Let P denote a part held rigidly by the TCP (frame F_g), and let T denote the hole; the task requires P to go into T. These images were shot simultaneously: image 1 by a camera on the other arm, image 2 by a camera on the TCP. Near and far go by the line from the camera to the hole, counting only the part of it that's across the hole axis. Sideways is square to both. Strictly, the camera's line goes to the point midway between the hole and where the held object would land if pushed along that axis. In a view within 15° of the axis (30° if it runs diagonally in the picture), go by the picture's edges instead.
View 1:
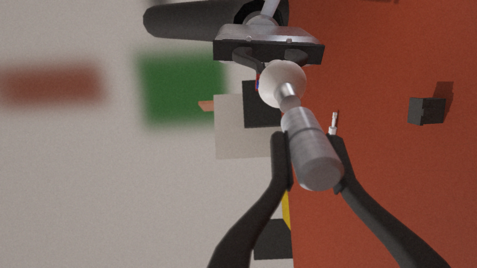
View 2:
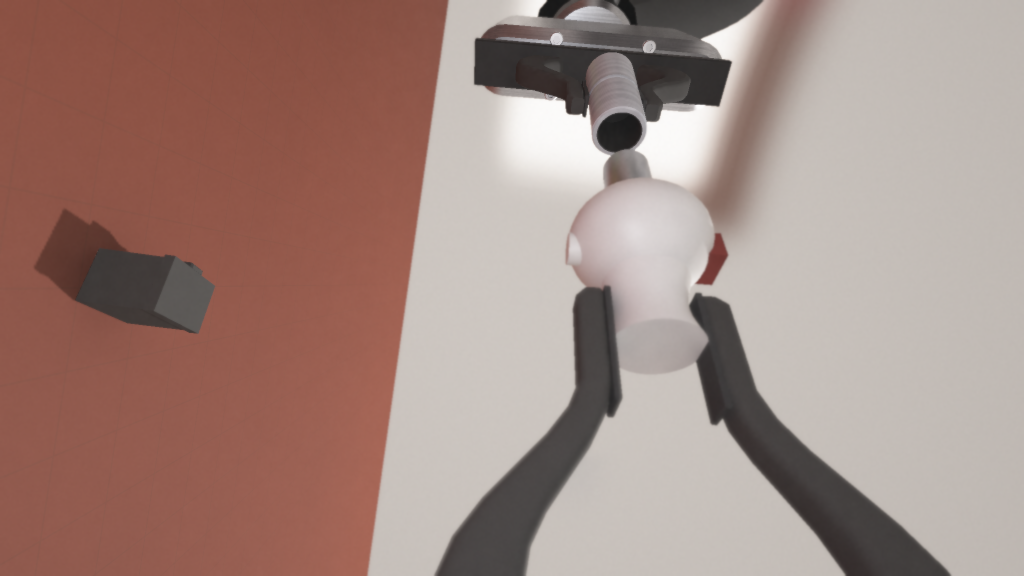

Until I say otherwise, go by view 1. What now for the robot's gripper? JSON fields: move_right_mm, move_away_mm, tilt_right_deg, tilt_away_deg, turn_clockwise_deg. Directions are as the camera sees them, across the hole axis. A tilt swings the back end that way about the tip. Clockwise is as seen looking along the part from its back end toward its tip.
{"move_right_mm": 0.0, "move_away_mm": 0.0, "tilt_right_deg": 0, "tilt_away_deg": 0, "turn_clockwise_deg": 0}
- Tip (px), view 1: (290, 104)
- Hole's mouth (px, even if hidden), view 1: (297, 121)
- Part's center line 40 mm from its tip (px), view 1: (278, 76)
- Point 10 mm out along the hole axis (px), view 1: (292, 110)
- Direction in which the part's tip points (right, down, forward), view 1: [0.01, 0.55, -0.84]
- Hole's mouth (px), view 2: (619, 133)
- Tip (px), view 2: (625, 168)
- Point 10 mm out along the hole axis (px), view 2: (623, 155)
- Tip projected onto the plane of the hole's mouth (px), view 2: (619, 133)
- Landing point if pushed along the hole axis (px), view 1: (297, 121)
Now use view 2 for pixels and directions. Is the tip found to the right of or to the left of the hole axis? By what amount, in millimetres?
0.0 mm
